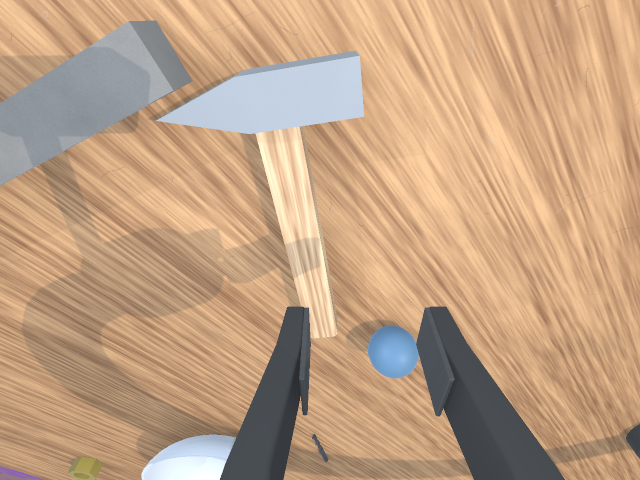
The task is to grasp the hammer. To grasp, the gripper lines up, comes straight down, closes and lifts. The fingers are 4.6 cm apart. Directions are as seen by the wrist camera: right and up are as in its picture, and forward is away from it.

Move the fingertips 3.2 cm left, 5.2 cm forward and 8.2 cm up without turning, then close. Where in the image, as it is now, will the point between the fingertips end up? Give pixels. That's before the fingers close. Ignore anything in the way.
[296, 160]

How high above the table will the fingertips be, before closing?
0.9 cm

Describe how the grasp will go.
It's held firmly, and lifts cleanly.

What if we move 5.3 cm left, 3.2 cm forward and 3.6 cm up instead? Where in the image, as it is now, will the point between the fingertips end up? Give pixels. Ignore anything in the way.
[253, 240]

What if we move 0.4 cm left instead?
[354, 326]

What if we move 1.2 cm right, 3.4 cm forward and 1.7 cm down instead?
[378, 341]

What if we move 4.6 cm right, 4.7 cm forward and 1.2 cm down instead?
[434, 325]
